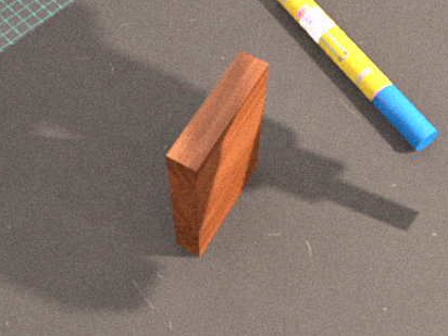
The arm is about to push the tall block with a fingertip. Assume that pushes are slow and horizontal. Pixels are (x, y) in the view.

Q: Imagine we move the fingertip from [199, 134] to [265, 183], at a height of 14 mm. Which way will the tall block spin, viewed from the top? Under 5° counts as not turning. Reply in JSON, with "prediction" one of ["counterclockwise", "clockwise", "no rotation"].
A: {"prediction": "clockwise"}
